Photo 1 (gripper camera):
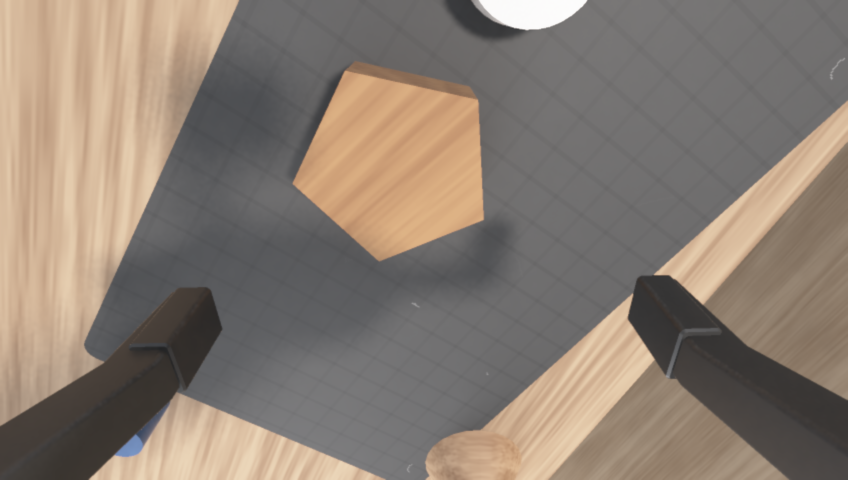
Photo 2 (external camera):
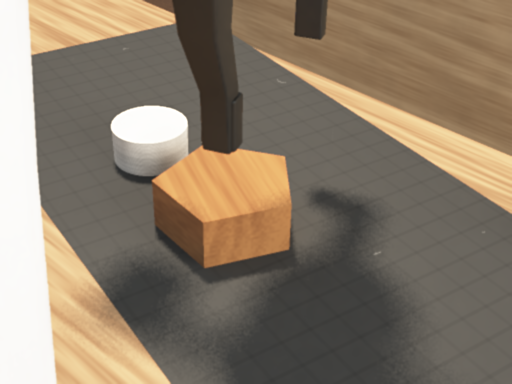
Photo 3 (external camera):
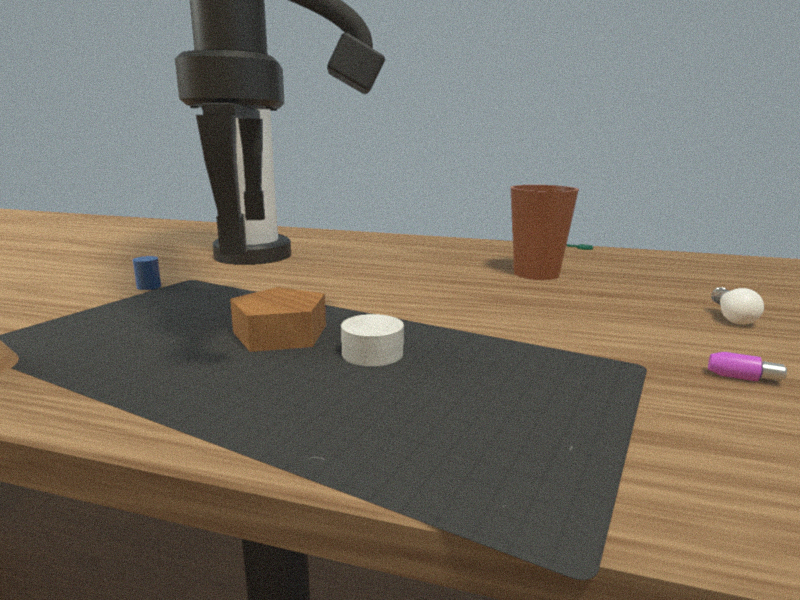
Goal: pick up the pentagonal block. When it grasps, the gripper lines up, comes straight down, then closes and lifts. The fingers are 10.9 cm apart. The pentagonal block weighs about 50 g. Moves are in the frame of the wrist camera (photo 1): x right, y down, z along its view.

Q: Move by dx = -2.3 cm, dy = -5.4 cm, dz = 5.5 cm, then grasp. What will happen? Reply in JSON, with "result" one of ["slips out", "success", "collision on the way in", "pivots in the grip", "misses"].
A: {"result": "success"}

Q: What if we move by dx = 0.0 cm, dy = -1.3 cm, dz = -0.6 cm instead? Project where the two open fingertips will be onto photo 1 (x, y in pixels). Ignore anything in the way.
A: (207, 261) and (641, 250)

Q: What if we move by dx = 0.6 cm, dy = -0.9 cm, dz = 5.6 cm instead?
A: (300, 263) and (580, 256)

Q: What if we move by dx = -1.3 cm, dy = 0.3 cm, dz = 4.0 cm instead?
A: (234, 300) and (541, 292)

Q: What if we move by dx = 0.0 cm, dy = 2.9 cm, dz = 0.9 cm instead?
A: (232, 406) and (616, 395)

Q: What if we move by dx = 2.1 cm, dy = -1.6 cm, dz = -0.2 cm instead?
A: (296, 246) and (715, 235)

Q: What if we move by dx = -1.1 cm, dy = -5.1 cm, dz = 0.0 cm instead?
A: (177, 115) and (590, 105)

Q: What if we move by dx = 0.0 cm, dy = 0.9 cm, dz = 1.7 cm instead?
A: (243, 330) and (604, 320)
